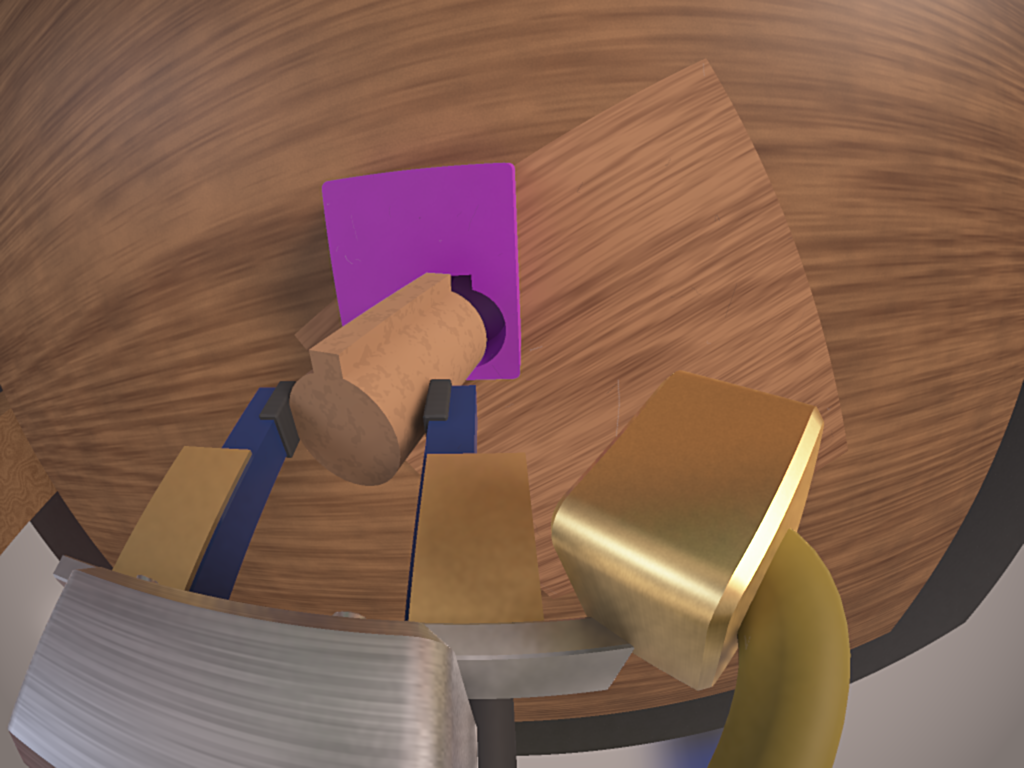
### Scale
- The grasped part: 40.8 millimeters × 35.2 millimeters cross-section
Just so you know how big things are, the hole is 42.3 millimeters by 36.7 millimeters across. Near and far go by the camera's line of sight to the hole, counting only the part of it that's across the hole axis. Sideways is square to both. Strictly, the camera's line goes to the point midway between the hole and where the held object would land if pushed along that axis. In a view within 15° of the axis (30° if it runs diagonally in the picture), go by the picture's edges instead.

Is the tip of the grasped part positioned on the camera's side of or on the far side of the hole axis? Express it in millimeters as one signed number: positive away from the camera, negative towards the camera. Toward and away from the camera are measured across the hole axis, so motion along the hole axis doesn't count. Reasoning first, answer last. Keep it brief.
Tip at (441, 333), hole at (463, 329)
Gap along the axis ≈ 23.4 mm
Pushed straight in, it lands at (451, 312)
Its miss has a component of 11.3 px towards the camera
Scale that way ≈ 2.2 px/mm
Offset = 11.3 / 2.2 = 5.1 mm
Answer: -5.1
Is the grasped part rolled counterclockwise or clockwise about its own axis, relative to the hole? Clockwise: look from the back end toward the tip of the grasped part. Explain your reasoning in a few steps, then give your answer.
Across its tip, its midline runs from (400, 328) to (485, 339)
Matched to the hole, that would run from (401, 331) to (485, 336)
So it's rolled about 3° clockwise
Answer: clockwise
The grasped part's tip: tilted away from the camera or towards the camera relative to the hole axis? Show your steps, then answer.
Tip at (441, 333)
50 mm back along its center line: (370, 403)
If it were straight, that would be at (410, 402)
The difference has a component of 18.5 px away from the camera
At about 2.96 px/mm, that's 18.5 / 2.96 = 6.2 mm
Its back end leans asin(6.2 / 50) = 7° that way, so its tip points towards the camera
Answer: towards
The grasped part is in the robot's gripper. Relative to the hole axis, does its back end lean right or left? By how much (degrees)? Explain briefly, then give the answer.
Tip at (441, 333)
50 mm back along its center line: (370, 403)
If it were straight, that would be at (410, 402)
The difference has a component of 38.6 px left
At about 3.57 px/mm, that's 38.6 / 3.57 = 10.8 mm
Its back end leans asin(10.8 / 50) = 12° that way, so its tip points right
Answer: left, 12°
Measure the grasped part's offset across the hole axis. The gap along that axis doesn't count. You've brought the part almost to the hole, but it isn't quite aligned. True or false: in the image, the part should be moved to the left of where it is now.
False
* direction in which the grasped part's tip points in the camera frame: [0.26, -0.46, 0.85]
